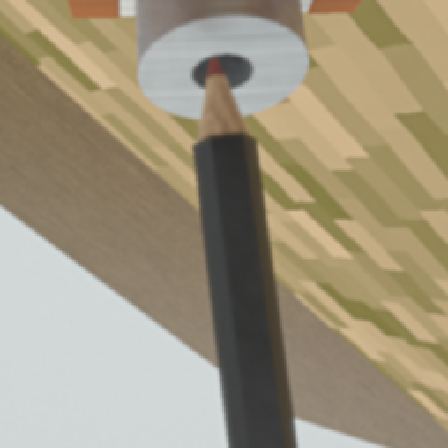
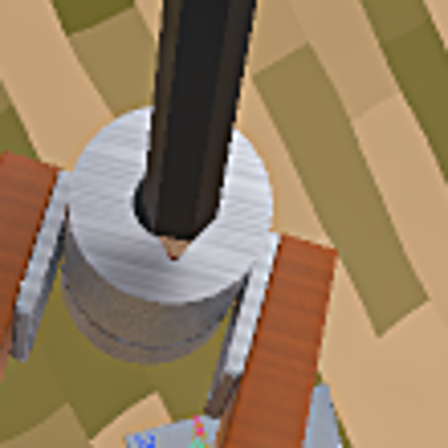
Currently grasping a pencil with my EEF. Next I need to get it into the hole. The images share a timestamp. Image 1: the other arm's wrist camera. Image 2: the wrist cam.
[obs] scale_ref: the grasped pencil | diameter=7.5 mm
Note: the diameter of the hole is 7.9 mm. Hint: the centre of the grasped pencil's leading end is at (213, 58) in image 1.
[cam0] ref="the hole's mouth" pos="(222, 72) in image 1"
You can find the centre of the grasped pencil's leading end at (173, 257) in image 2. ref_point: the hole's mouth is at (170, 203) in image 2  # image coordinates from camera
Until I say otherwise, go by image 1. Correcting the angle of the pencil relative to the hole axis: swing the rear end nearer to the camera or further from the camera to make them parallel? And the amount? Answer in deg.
13° nearer
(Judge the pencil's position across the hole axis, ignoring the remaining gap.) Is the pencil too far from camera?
No
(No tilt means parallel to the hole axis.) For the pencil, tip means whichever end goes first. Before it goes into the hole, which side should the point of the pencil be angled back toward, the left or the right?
It should be angled back toward the right.
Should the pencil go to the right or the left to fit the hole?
It should go to the right.
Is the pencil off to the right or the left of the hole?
It's off to the left.
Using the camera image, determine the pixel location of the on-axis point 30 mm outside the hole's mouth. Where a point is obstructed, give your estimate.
(241, 297)
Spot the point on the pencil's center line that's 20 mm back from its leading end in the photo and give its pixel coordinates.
(234, 223)
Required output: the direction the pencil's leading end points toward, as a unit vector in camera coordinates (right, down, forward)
[-0.10, -0.98, 0.20]
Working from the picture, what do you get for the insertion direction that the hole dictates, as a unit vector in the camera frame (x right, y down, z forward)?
[-0.02, -0.91, 0.41]
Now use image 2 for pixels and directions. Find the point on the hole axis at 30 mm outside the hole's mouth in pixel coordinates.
(196, 115)
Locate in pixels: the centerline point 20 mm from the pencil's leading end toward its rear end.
(186, 160)
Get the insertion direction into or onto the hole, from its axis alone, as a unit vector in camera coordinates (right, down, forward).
[-0.04, 0.20, 0.98]
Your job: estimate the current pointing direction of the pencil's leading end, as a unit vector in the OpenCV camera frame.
[-0.03, 0.42, 0.91]
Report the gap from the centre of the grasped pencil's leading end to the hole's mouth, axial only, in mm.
2.3
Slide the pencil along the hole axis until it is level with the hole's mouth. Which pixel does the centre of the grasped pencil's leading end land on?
(171, 262)
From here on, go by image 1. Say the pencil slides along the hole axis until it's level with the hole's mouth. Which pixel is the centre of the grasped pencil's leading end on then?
(212, 42)
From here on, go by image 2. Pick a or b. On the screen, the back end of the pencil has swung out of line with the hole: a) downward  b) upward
b
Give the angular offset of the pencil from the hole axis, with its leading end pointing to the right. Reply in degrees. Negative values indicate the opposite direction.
1
